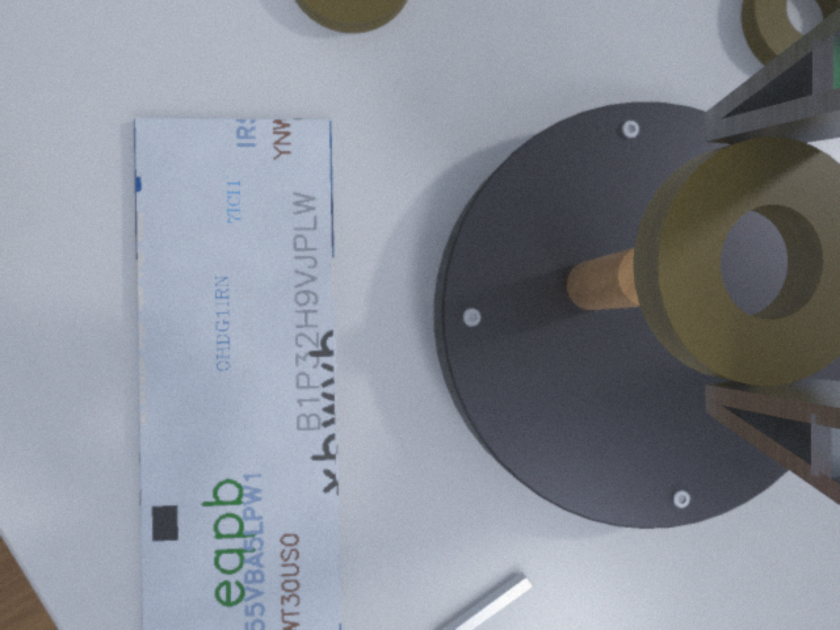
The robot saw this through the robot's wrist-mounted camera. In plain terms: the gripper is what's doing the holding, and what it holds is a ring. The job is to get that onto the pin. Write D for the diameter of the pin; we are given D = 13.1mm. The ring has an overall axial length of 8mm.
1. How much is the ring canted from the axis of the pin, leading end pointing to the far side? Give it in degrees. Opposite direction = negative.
-4
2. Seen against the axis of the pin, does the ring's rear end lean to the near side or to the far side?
Far side
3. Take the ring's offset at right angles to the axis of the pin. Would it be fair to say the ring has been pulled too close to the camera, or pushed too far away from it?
pulled
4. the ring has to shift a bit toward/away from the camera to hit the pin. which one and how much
away, 4 mm
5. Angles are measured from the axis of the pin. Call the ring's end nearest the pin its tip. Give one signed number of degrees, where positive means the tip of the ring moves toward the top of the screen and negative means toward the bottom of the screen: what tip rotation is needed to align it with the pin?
-5
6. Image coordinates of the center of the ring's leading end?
(739, 263)
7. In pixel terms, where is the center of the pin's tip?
(647, 275)
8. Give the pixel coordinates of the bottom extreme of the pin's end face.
(652, 305)
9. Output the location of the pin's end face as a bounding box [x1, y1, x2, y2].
[618, 245, 676, 305]
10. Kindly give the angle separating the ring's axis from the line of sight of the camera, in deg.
35
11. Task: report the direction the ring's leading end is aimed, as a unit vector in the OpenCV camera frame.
[-0.19, -0.05, 0.98]
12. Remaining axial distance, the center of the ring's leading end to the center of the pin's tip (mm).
43 mm
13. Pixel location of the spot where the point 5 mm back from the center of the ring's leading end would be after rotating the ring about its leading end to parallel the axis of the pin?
(758, 260)
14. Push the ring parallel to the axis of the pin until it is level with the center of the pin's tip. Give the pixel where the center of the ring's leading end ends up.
(631, 281)
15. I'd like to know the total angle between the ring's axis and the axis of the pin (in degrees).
6
